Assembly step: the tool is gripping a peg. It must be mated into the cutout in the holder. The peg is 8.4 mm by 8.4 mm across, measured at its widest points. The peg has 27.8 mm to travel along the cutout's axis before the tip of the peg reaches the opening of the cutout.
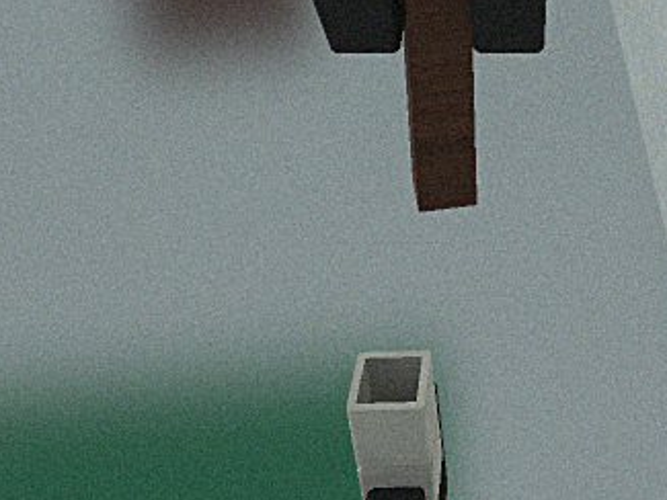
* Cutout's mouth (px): (390, 379)
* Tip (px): (444, 192)
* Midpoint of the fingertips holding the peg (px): (438, 26)
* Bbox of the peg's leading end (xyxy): [412, 172, 477, 212]
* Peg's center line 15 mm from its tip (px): (439, 103)
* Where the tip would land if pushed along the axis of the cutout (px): (457, 335)
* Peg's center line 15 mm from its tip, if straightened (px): (435, 103)

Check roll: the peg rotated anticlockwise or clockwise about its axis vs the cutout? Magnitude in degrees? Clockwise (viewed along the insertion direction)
12 degrees anticlockwise

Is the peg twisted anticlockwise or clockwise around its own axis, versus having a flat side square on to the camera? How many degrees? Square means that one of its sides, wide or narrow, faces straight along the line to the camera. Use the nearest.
6 degrees anticlockwise

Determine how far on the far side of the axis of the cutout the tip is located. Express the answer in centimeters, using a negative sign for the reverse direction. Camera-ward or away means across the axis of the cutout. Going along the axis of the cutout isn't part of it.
0.7

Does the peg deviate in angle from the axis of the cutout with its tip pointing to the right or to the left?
Left

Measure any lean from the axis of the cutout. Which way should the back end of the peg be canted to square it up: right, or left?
It should be canted left.
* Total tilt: 2 degrees
